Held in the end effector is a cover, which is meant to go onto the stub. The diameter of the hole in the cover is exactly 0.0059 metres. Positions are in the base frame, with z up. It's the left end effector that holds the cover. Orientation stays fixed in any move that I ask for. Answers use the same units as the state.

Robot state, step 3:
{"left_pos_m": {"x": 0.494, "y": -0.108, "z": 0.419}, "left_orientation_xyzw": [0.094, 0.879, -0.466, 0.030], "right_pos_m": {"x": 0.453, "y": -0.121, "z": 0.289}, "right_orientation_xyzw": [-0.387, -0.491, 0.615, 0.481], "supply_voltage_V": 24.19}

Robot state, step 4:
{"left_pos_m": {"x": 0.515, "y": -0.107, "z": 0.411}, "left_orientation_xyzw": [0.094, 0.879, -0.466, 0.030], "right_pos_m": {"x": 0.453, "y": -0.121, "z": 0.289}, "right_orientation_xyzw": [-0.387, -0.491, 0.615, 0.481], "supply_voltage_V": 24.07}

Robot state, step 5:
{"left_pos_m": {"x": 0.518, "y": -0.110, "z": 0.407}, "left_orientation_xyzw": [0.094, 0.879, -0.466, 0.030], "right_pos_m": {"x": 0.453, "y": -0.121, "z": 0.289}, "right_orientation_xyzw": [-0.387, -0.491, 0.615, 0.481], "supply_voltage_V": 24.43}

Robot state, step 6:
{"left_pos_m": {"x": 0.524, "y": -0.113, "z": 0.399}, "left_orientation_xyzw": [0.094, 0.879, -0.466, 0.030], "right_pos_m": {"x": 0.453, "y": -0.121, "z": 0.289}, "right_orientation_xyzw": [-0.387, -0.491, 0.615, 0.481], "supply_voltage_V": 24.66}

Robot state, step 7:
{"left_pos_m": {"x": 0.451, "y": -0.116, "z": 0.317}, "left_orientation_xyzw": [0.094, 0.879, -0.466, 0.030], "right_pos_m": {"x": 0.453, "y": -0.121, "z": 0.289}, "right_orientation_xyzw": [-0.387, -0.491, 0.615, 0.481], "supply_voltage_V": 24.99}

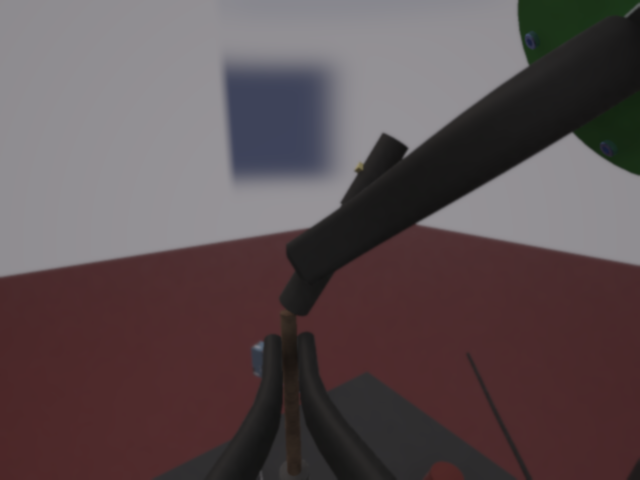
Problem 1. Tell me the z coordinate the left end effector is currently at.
0.317
